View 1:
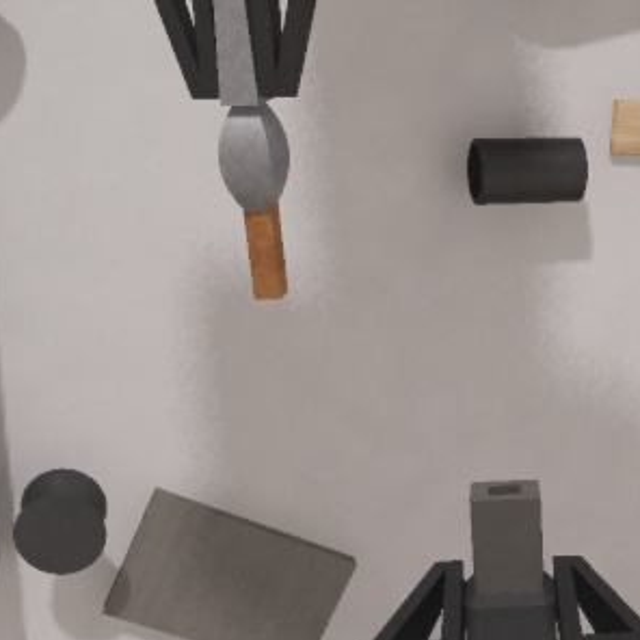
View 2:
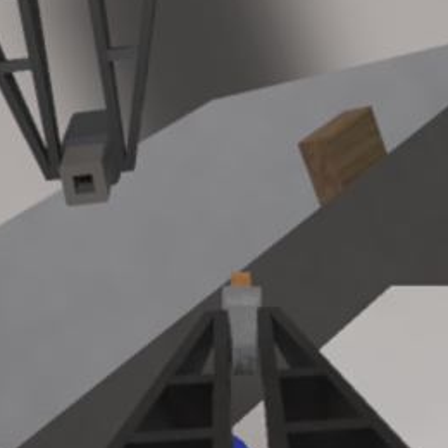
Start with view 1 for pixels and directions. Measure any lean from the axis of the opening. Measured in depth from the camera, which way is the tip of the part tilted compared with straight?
Away from the camera
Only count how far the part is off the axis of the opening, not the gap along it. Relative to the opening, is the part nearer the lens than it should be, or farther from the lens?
Farther
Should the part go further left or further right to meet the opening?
right
